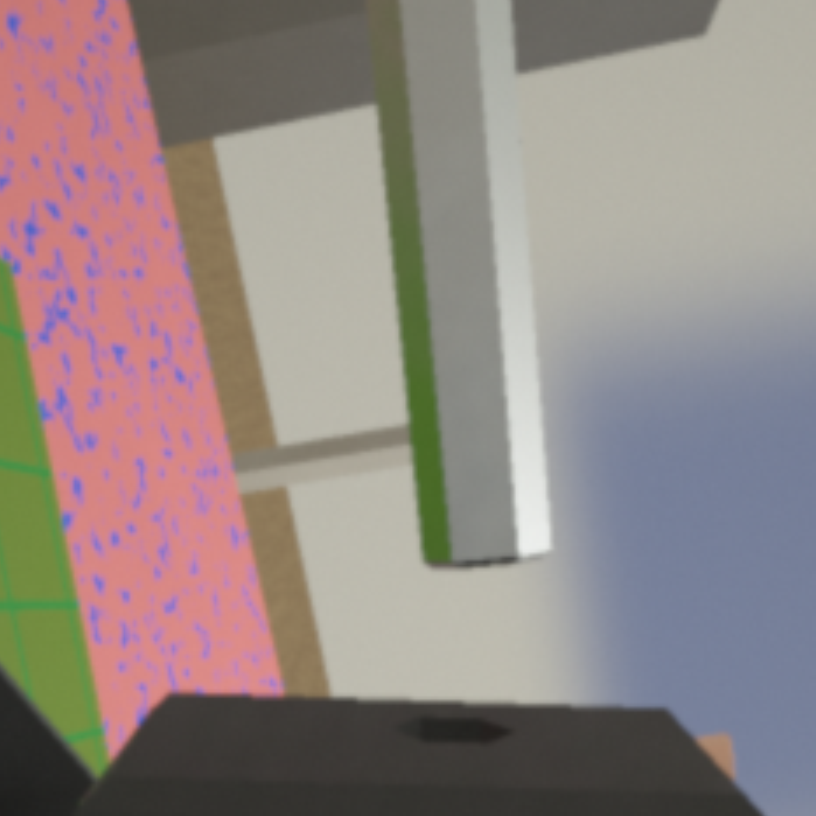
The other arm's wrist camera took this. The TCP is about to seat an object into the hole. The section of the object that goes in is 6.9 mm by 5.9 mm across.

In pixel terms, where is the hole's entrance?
(453, 729)
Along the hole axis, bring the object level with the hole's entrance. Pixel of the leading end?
(478, 742)
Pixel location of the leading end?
(487, 563)
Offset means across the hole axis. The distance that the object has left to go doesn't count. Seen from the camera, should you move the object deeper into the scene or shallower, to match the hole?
Deeper
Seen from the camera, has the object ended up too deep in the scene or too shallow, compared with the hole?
Too shallow
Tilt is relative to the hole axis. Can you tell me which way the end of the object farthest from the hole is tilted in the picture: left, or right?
Left
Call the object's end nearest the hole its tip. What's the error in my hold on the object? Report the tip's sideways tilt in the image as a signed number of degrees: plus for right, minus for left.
8°
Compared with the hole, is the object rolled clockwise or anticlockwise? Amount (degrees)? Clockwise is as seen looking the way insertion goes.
4° clockwise
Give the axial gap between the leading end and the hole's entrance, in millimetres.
10
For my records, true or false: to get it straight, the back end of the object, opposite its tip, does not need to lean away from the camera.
True
